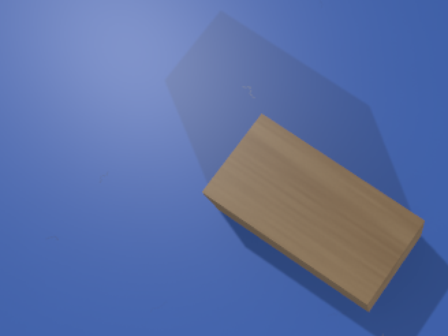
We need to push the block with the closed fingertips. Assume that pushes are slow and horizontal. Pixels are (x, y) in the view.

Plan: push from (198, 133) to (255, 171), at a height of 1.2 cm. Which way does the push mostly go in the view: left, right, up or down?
right

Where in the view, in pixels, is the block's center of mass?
(316, 214)

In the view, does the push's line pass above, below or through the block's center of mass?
Through it

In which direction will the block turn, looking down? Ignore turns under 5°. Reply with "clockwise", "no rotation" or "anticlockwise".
no rotation
